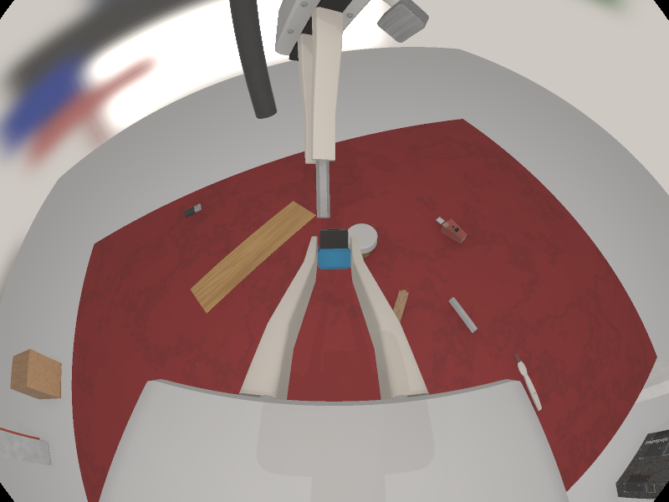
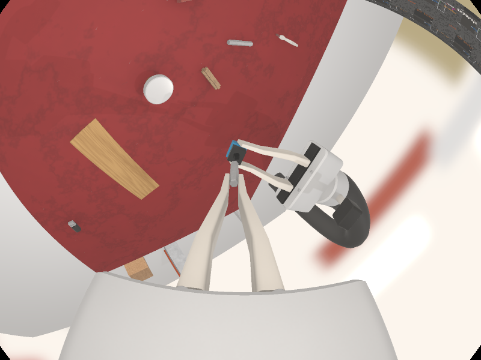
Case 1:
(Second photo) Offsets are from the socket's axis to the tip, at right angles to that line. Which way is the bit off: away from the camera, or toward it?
away
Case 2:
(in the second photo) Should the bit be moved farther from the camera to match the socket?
No
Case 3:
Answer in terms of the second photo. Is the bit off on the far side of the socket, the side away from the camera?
Yes
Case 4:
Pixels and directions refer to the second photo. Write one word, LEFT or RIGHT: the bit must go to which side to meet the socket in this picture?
RIGHT
